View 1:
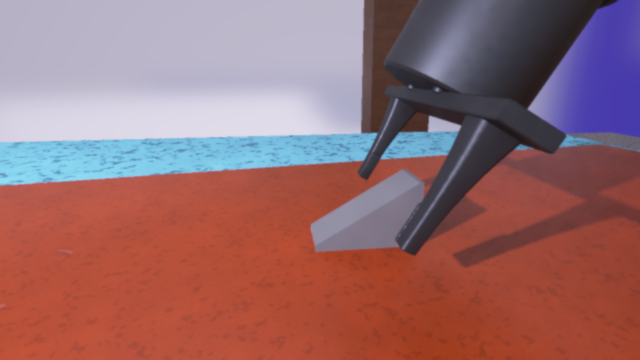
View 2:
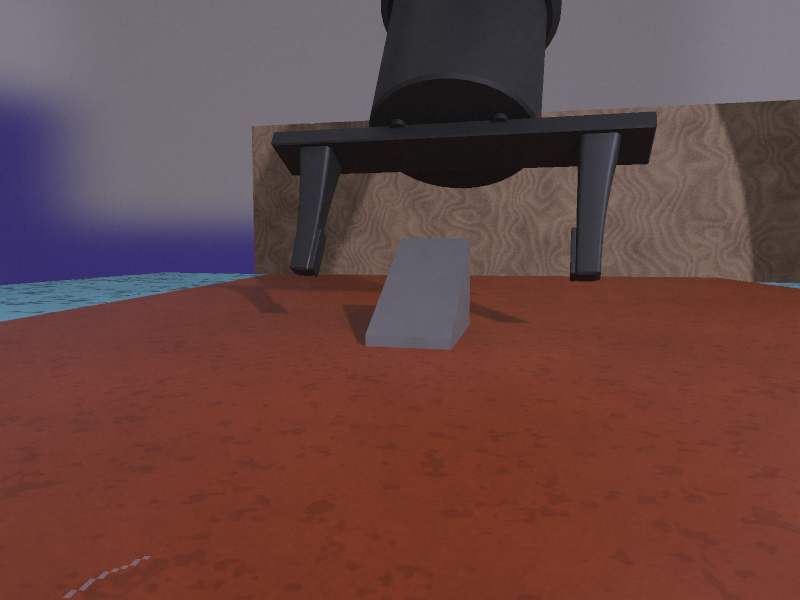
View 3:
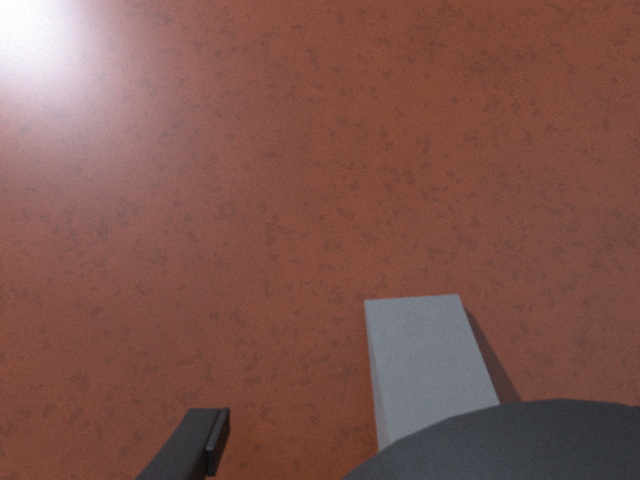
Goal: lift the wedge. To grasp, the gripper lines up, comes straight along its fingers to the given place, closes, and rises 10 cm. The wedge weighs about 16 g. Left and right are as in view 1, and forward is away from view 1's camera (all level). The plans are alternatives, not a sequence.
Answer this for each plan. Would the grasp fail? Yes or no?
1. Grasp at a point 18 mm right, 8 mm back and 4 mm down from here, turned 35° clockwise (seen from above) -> Yes
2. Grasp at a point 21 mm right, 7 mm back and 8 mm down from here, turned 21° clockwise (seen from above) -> Yes
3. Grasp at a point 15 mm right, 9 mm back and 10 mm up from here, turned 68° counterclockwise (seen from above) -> Yes
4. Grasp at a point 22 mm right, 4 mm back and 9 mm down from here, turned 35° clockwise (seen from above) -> Yes
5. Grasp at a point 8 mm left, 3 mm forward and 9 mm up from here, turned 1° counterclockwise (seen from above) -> Yes
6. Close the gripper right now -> No
